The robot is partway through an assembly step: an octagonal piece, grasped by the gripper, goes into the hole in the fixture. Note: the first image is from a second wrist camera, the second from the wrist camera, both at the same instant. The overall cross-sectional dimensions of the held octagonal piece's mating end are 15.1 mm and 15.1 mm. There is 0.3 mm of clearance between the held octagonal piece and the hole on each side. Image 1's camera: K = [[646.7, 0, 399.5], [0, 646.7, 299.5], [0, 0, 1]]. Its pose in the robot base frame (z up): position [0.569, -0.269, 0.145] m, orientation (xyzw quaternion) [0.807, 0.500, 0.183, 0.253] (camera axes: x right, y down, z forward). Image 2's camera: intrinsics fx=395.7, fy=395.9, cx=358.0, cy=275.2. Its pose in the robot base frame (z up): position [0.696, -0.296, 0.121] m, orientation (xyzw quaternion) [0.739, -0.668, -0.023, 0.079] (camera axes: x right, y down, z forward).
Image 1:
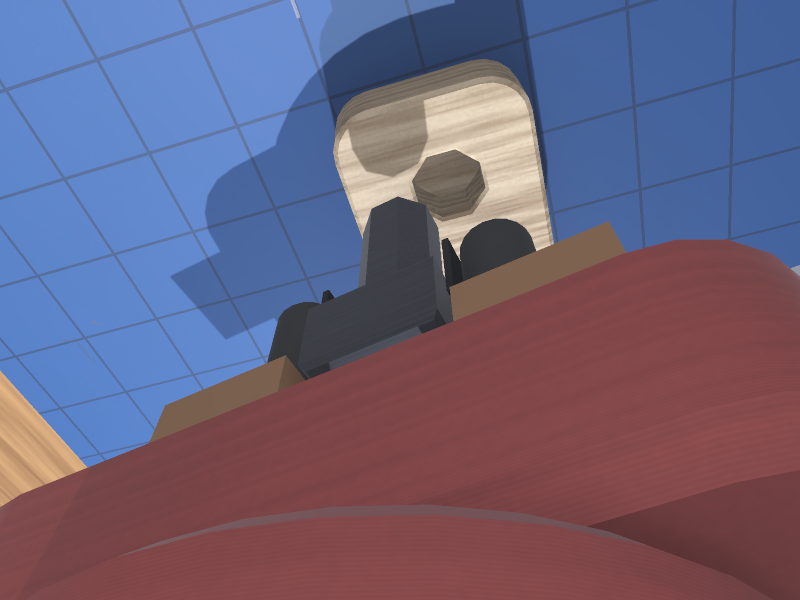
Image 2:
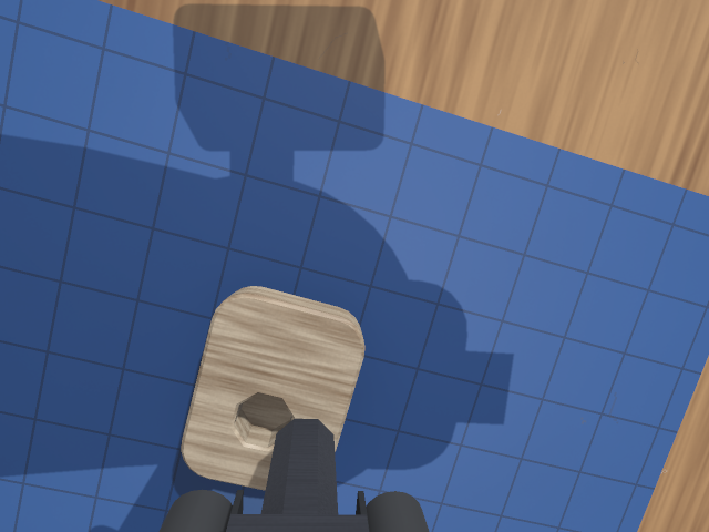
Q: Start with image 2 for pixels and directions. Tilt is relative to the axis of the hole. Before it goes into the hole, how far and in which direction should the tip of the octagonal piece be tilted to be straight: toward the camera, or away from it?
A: 2° away from the camera
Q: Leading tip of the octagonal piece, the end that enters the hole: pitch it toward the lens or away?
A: Away
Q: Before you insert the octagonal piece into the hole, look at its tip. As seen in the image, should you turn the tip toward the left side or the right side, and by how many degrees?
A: The right side, 2 degrees
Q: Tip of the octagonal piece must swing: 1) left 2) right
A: 2
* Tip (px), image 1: x=400, y=230
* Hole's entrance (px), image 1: x=449, y=185
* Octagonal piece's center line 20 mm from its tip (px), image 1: x=400, y=281
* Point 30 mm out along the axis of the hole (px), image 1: x=465, y=258
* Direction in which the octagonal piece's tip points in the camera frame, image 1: [0.00, -0.57, 0.82]
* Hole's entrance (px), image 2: x=262, y=422
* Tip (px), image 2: x=304, y=444
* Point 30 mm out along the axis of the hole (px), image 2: x=239, y=495
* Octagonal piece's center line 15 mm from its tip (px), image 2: x=301, y=485
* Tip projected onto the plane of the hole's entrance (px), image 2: x=306, y=425
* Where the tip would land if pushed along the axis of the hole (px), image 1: x=398, y=208
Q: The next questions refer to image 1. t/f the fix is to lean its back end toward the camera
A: false
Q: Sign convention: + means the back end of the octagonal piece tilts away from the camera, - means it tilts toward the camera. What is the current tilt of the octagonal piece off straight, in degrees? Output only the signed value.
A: -2
